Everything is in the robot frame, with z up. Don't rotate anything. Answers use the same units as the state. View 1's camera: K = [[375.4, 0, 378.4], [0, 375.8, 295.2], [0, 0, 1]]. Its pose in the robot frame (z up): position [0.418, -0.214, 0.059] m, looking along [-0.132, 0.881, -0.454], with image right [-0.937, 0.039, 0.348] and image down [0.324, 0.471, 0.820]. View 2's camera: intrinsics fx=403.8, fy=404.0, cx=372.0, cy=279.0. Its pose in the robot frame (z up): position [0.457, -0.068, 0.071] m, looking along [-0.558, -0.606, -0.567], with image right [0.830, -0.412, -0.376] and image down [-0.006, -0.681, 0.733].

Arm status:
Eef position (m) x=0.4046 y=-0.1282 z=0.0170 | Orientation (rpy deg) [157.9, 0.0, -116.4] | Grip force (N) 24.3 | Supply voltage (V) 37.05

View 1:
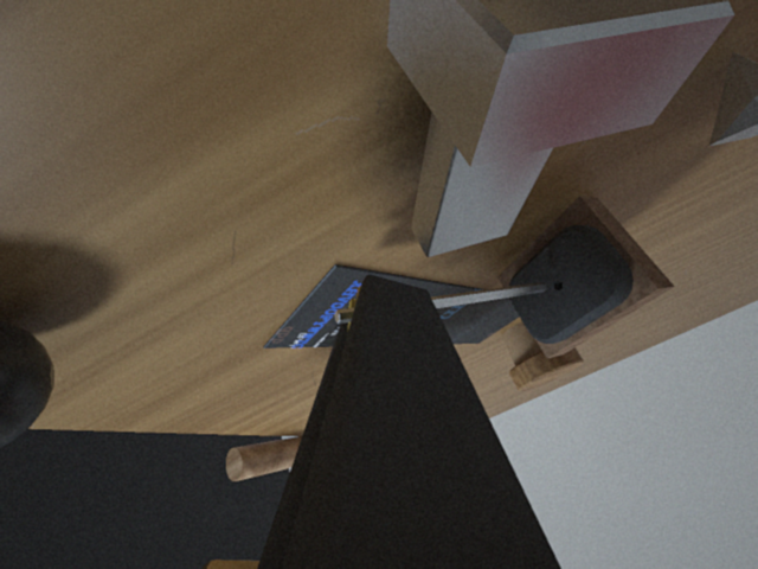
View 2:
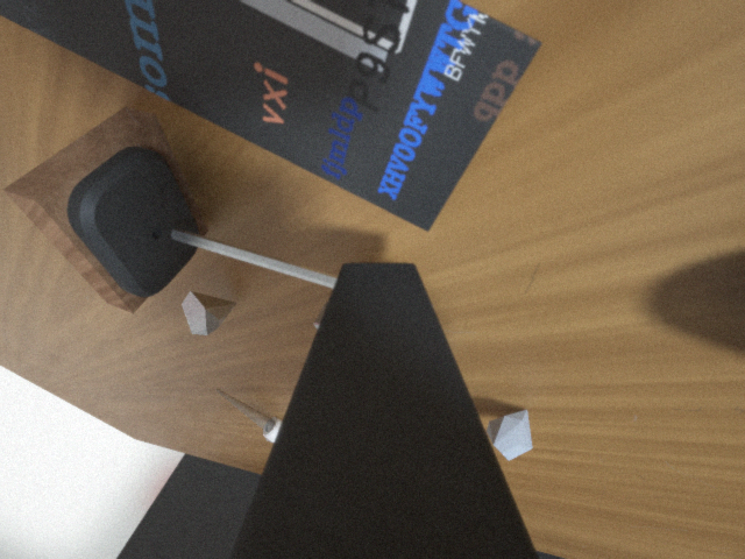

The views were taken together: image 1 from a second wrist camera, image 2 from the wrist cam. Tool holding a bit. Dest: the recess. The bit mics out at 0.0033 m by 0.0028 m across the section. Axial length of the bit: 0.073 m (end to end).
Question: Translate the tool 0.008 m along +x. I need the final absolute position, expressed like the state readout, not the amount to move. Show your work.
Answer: Now at x=0.4046 y=-0.1282 z=0.0170
Move by x=0.0080 y=0.0000 z=0.0000
x: 0.4046 + 0.0080 = 0.4126
y: -0.1282 + 0.0000 = -0.1282
z: 0.0170 + 0.0000 = 0.0170
=> x=0.4126 y=-0.1282 z=0.0170

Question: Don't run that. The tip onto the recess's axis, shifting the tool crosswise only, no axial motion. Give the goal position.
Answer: x=0.4040 y=-0.1293 z=0.0179
